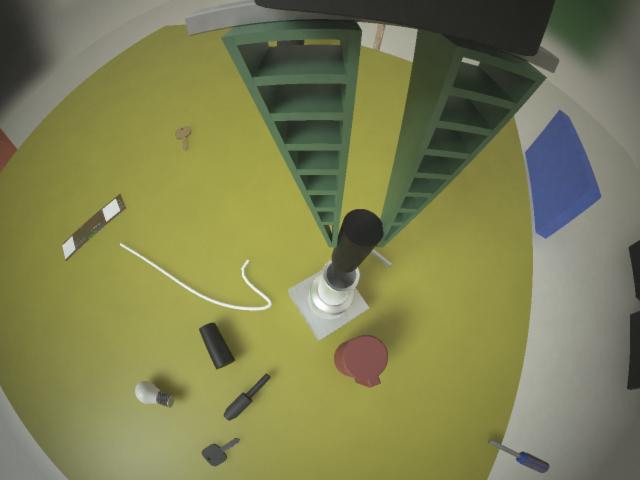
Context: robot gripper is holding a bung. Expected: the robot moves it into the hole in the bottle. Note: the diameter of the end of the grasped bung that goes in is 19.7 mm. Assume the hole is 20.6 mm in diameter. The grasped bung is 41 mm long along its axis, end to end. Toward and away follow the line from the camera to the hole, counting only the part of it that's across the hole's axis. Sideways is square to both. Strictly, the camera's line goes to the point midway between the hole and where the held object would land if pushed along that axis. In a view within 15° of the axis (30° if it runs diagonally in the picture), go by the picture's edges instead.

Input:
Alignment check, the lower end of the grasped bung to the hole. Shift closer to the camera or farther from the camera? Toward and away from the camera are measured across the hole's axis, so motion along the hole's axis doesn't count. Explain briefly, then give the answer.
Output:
Tip at [345, 259], hole at [341, 273]
Gap along the axis ≈ 17.7 mm
Pushed straight in, it lands at [341, 268]
Its miss has a component of 4.7 px farther from the camera
Scale that way ≈ 1.38 px/mm
Offset = 4.7 / 1.38 = 3.4 mm
Answer: Closer
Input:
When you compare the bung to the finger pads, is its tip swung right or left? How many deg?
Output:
Left, 7 degrees
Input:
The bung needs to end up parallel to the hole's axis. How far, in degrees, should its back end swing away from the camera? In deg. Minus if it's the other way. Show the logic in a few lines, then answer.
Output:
If it were straight, the bung would be seen about 24° from end-on
It's seen about 25° from end-on
Its back end leans 25 - 24 = 1° farther from the camera, so its tip points closer to the camera
Answer: -1
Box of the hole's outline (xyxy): [326, 259, 356, 288]
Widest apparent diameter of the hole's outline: 30 px
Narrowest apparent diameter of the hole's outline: 28 px
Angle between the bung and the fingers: 9 degrees
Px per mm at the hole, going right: 1.5
